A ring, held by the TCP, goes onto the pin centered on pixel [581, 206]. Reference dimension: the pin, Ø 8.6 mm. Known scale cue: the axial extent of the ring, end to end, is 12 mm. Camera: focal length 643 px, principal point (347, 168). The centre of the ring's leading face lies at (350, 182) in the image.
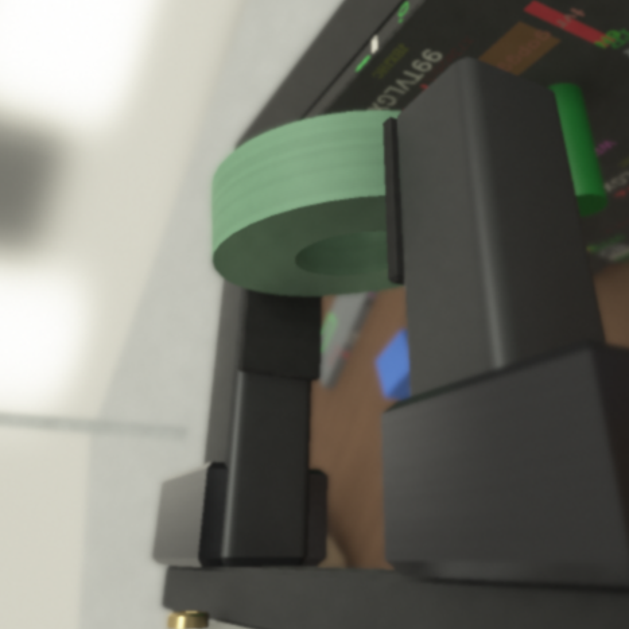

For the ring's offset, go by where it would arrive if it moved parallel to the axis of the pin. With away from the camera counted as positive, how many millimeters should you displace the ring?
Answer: 21.6 mm

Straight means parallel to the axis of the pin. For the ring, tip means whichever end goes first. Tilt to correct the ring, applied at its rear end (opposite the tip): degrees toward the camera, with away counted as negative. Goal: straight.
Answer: 6°

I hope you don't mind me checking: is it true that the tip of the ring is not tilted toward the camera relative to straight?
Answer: No

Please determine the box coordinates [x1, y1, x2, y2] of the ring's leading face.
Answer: [211, 109, 486, 232]

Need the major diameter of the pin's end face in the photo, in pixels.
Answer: 52 px

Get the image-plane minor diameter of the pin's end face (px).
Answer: 22 px

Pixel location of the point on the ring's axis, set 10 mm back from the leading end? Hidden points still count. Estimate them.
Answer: (357, 243)

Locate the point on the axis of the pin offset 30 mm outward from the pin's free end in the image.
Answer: (619, 385)

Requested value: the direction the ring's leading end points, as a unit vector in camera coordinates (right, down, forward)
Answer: [-0.11, -0.89, 0.44]

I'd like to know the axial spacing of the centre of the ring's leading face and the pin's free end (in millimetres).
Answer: 2.8 mm

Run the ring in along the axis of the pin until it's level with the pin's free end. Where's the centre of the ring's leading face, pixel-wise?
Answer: (350, 166)
